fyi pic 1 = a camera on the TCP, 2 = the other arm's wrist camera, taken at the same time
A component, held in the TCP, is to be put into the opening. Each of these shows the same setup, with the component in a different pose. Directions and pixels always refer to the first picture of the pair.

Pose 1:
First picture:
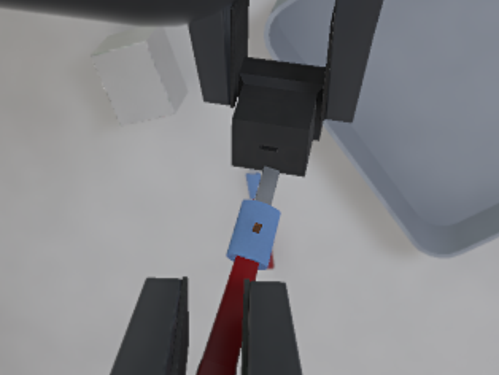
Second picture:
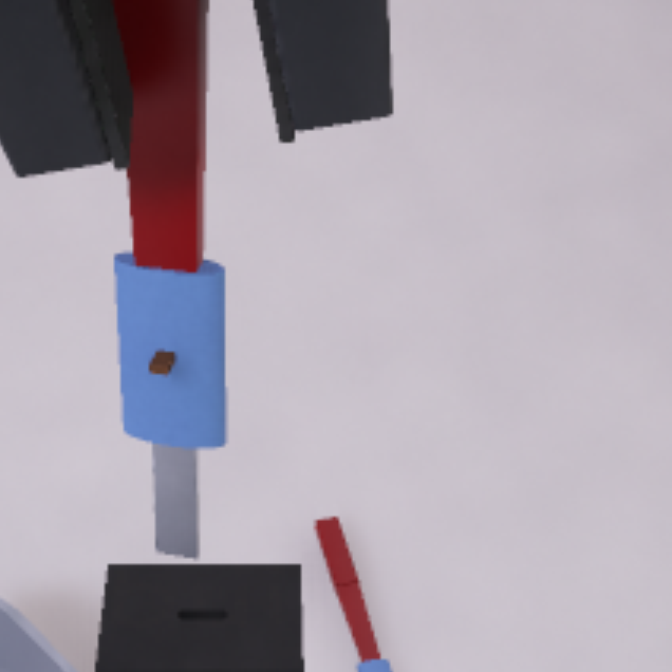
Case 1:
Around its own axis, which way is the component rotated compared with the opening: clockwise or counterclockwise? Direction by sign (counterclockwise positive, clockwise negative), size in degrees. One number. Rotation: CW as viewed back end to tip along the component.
-14

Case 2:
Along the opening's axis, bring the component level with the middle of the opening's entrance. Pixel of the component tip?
(277, 149)

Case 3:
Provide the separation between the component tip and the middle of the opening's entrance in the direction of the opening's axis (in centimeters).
0.68

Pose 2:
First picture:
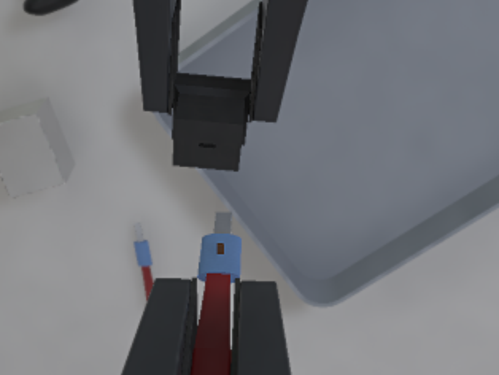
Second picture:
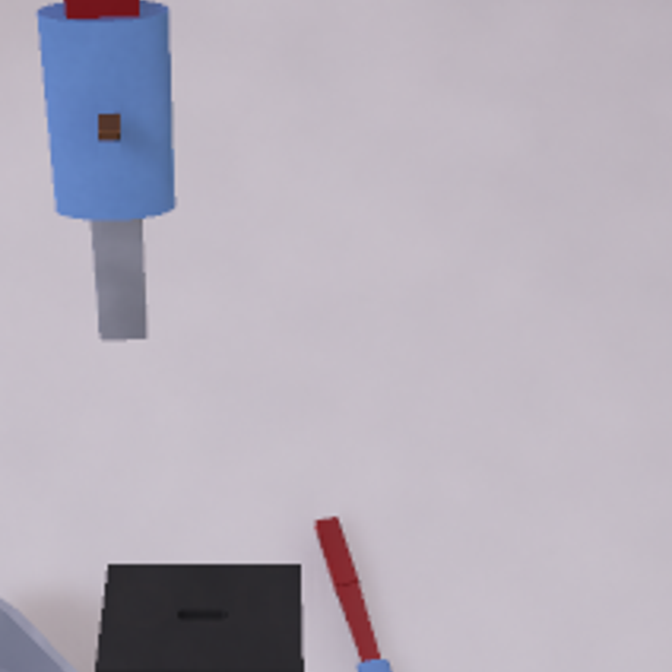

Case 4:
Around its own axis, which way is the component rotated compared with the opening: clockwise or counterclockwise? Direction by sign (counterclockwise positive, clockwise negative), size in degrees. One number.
+4

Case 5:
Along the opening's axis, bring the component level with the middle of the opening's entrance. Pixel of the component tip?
(228, 147)

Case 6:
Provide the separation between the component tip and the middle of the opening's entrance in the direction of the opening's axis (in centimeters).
2.81

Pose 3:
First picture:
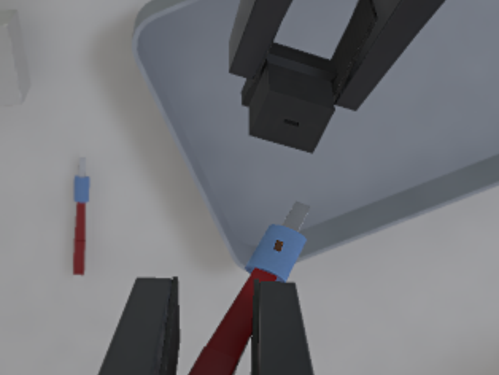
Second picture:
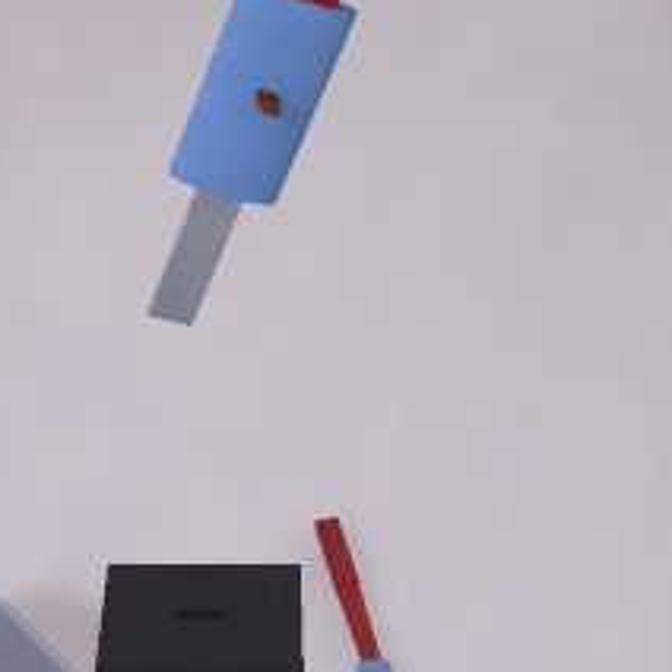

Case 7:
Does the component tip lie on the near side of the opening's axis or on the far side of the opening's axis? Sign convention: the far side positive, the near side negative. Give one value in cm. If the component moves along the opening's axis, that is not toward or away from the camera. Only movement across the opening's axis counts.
+0.30

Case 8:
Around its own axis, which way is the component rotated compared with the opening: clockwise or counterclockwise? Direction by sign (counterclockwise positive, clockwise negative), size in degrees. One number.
+9

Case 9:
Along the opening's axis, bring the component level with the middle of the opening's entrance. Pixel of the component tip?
(295, 132)

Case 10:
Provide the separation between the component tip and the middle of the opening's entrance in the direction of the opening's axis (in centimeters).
2.84

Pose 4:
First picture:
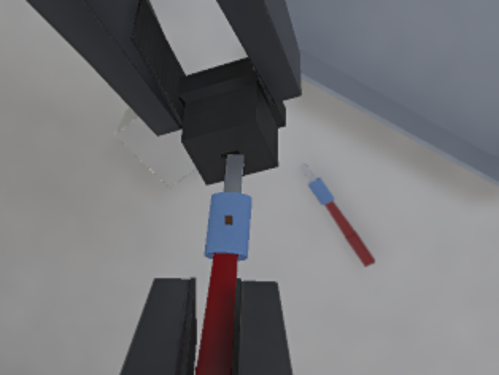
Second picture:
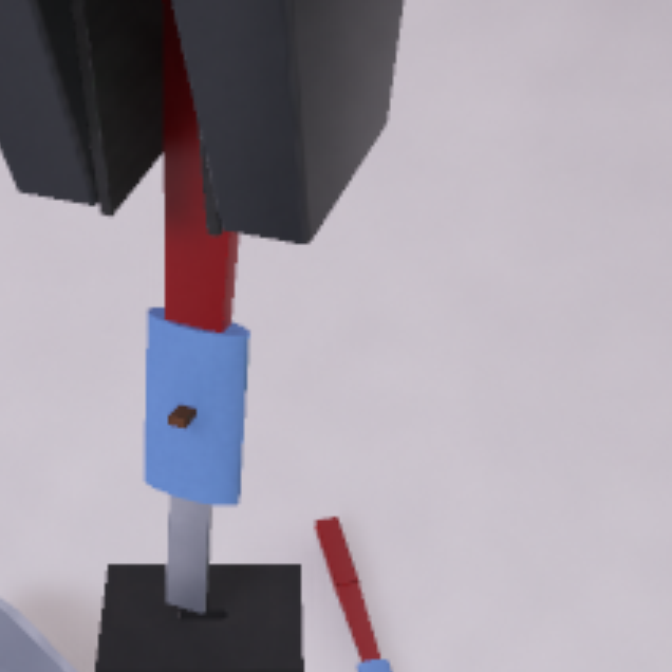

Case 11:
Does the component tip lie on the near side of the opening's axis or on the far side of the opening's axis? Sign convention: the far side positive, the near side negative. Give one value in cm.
-0.04

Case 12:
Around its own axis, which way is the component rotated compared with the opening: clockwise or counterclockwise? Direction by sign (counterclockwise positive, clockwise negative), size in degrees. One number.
-22

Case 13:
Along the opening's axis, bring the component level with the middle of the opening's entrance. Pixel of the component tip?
(235, 153)

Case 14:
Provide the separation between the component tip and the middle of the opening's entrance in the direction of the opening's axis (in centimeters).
0.08

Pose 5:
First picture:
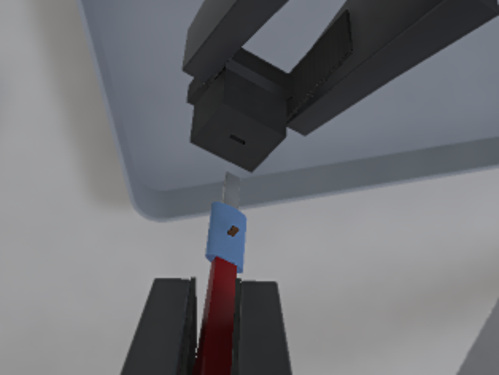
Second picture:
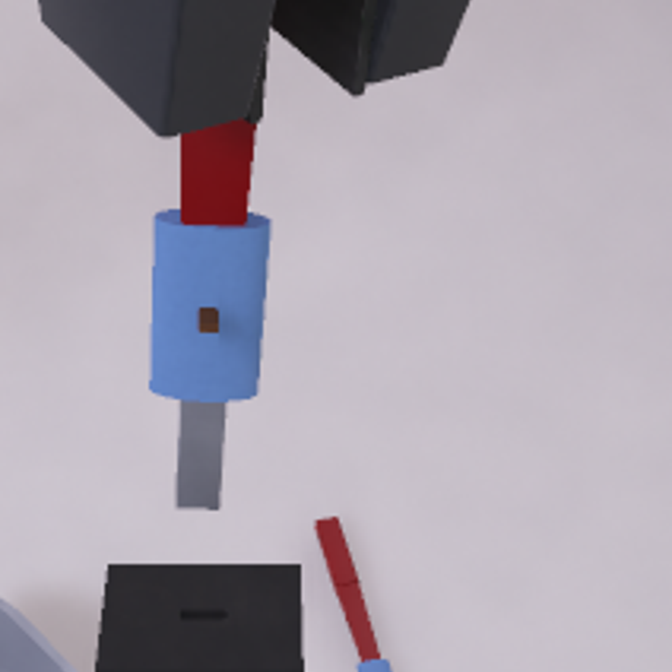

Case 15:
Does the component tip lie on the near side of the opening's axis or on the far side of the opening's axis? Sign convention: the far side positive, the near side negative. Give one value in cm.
+0.13

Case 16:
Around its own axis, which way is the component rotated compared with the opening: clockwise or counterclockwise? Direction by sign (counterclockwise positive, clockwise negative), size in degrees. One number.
+1

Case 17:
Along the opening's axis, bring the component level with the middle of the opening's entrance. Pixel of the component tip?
(234, 143)

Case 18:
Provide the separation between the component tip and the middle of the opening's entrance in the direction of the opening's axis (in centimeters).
1.07
